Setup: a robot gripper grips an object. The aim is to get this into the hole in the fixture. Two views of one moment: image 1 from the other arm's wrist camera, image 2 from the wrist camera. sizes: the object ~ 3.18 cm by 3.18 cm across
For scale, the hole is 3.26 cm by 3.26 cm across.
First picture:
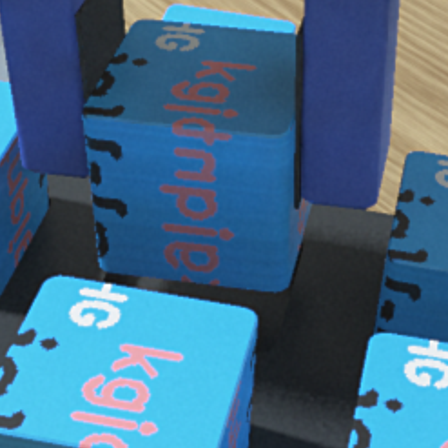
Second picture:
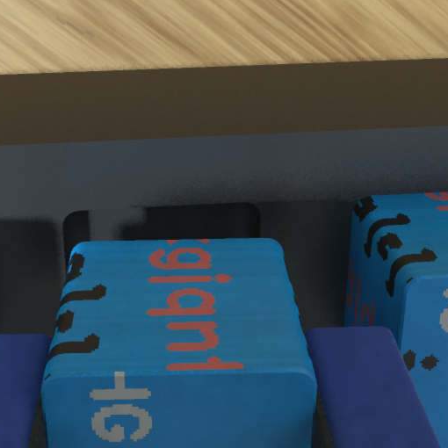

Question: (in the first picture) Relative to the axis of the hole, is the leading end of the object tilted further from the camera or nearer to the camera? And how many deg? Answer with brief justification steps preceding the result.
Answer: If it were straight, the object would be seen about 52° from end-on
It's seen about 53° from end-on
Its rear end leans 53 - 52 = 1° further from the camera, so its leading end points nearer to the camera
So: Nearer, 1°

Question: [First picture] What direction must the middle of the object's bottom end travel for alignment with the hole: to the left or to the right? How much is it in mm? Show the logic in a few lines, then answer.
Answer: Leading end at [212, 226], hole at [200, 277]
Gap along the axis ≈ 11.2 mm
Pushed straight in, it lands at [210, 276]
Its miss has a component of 9.5 px to the right
Scale that way ≈ 5.64 px/mm
Offset = 9.5 / 5.64 = 1.7 mm
So: Left, 1.7 mm

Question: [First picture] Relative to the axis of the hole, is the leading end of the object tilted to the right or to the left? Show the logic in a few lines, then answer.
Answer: Leading end at [212, 226]
20 mm back along its center line: [208, 126]
If it were straight, that would be at [216, 127]
The difference has a component of 8.1 px to the left
At about 6.2 px/mm, that's 8.1 / 6.2 = 1.3 mm
Its rear end leans asin(1.3 / 20) = 4° that way, so its leading end points to the right
So: Right
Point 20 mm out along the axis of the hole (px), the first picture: [203, 185]
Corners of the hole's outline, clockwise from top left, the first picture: [135, 209], [305, 238], [273, 355], [83, 321]
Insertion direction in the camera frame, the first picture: [-0.09, 0.75, 0.66]
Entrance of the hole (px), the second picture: [164, 291]
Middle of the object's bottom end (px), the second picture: [178, 327]
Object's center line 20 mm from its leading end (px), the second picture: [179, 420]
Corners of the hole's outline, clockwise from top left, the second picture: [61, 211], [261, 201], [256, 362], [73, 375]
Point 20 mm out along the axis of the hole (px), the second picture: [172, 369]
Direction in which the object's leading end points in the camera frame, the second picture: [-0.02, -0.36, 0.93]
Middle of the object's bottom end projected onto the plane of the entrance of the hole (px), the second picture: [173, 286]
